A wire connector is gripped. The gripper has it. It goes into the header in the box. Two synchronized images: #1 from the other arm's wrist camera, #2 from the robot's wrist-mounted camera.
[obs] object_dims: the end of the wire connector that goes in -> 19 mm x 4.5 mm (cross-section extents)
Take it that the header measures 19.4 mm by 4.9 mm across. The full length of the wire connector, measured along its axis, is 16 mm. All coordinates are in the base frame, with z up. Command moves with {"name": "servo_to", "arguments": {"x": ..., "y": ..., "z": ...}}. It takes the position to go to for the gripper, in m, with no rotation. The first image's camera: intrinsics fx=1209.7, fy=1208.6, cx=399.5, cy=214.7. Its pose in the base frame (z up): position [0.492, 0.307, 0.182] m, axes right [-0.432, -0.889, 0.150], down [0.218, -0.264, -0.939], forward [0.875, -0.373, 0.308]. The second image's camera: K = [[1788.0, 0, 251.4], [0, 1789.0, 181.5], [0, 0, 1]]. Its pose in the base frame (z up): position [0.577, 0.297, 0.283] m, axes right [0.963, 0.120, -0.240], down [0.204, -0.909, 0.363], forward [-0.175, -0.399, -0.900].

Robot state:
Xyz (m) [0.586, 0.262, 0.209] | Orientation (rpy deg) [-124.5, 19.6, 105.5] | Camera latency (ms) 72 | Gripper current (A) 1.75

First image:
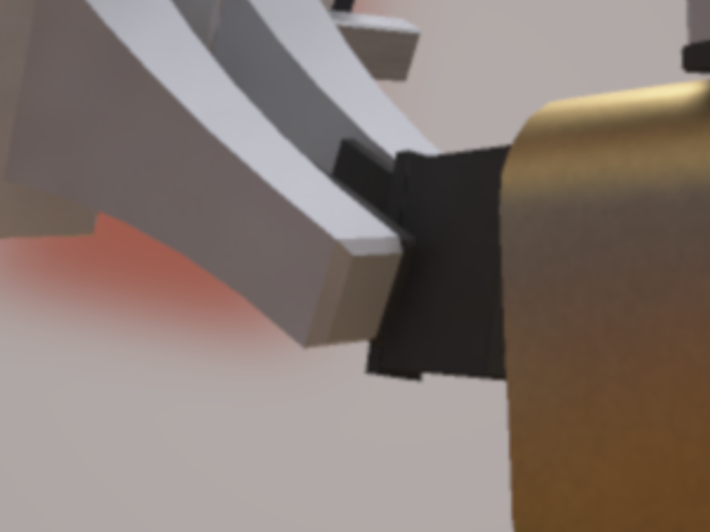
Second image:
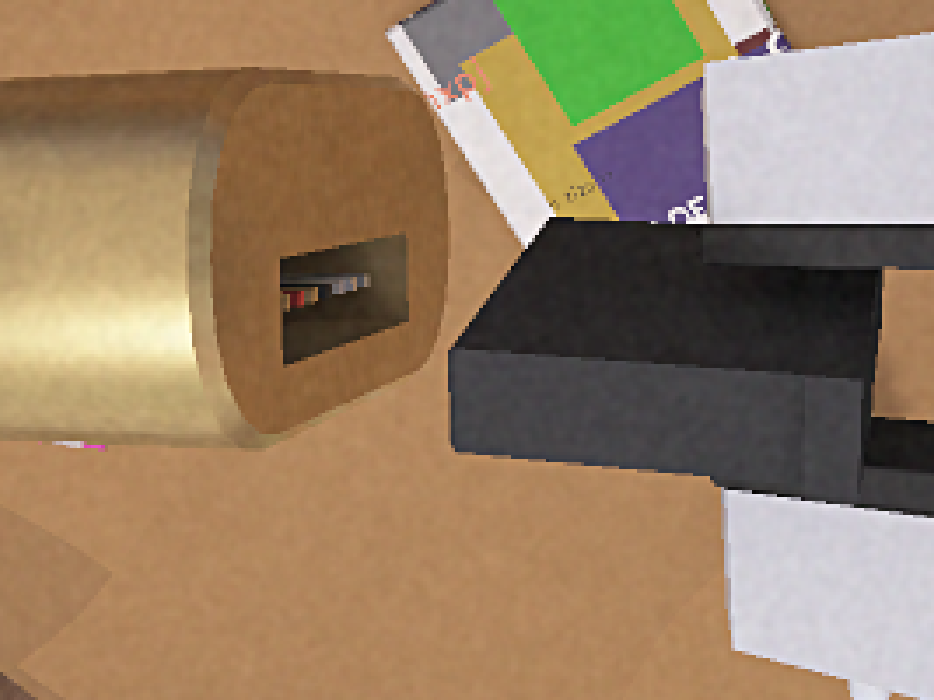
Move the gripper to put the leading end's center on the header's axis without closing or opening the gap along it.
{"name": "servo_to", "arguments": {"x": 0.587, "y": 0.261, "z": 0.203}}

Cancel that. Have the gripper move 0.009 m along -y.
{"name": "servo_to", "arguments": {"x": 0.586, "y": 0.253, "z": 0.209}}
